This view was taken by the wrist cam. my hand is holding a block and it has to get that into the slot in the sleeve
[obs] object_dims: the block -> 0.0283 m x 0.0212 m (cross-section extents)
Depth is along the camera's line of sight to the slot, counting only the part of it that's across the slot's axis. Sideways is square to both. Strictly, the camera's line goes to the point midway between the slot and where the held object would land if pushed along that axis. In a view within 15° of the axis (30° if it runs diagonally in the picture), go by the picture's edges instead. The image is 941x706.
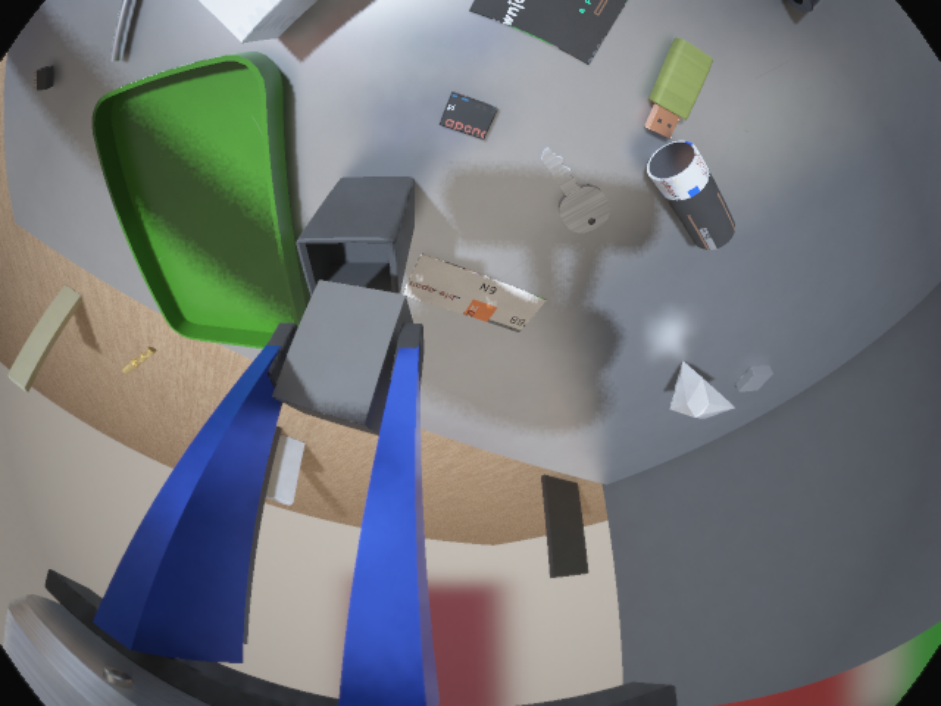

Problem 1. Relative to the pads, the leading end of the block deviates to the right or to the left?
right
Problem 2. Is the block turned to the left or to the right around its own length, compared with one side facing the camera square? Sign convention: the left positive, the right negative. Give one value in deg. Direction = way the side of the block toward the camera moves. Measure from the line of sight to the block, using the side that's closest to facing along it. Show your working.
Across its leading end, its midline runs from (330, 297) to (410, 312)
Square to the camera, that would run from (327, 288) to (409, 320)
So it's rolled about 24° to the left
=> 24
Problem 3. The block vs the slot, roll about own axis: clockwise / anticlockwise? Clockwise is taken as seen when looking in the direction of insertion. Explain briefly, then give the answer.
Across its leading end, its midline runs from (330, 297) to (410, 312)
Matched to the slot, that would run from (329, 296) to (411, 313)
So it's rolled about 2° anticlockwise
=> anticlockwise
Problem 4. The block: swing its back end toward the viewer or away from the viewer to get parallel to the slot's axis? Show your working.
If it were straight, the block would be seen about 45° from end-on
It's seen about 66° from end-on
Its back end leans 66 - 45 = 21° away from the viewer, so its leading end points toward the viewer
=> toward
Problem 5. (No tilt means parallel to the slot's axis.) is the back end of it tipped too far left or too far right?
left
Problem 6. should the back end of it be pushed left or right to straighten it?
right
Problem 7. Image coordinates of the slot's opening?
(348, 272)
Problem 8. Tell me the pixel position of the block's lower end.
(368, 304)
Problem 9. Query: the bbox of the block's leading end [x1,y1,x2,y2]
[319, 279, 415, 327]
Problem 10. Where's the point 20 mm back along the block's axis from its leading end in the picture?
(347, 362)
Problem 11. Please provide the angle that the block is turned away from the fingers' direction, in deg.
29
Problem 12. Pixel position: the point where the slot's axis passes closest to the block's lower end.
(337, 301)
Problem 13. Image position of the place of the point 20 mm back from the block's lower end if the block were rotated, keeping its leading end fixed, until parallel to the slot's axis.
(356, 353)
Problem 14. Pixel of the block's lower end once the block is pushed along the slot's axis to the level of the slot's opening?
(377, 274)
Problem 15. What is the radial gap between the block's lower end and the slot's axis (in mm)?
10.3
